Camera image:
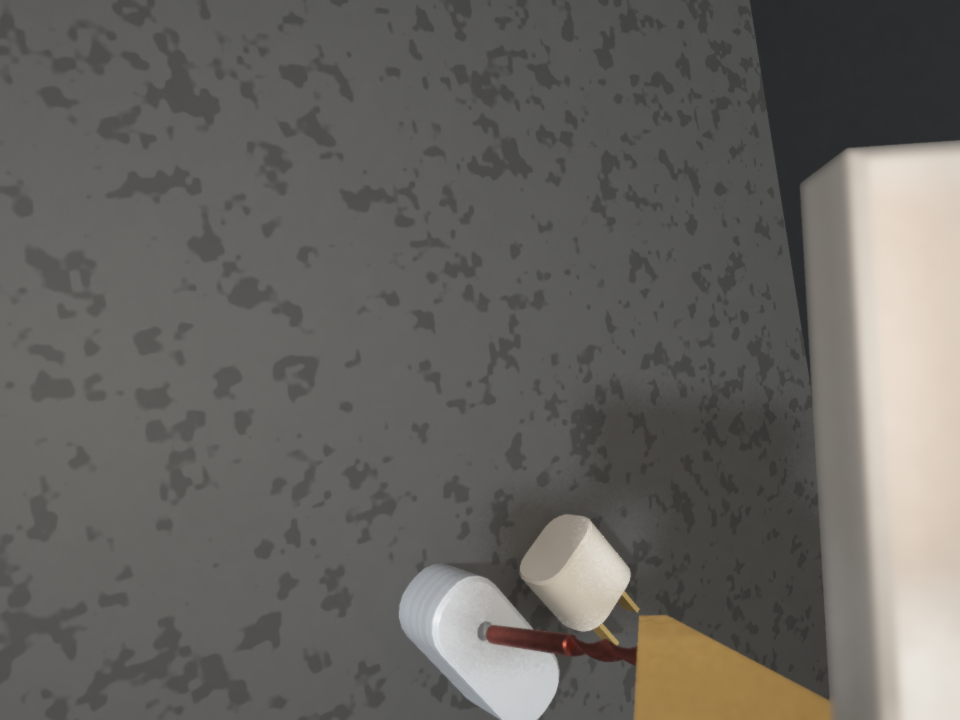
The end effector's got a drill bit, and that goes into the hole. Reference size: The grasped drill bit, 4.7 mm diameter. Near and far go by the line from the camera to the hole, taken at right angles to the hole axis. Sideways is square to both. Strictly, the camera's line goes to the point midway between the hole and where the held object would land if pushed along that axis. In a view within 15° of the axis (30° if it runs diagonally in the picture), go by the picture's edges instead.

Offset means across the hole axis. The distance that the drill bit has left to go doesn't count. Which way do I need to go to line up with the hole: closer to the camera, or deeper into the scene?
Deeper into the scene.
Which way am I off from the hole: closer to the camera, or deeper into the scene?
Closer to the camera.
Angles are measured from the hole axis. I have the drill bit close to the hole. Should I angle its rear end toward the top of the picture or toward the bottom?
Bottom
